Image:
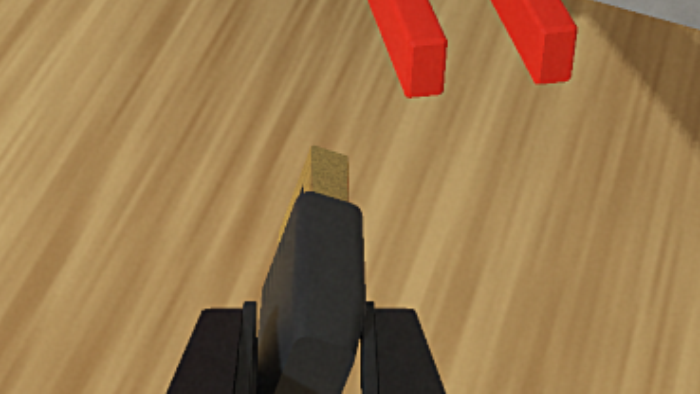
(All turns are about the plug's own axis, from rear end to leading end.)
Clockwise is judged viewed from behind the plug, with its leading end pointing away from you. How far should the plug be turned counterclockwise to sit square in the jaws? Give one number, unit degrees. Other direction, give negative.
18.9
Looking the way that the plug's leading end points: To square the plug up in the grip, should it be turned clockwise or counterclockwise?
Counterclockwise
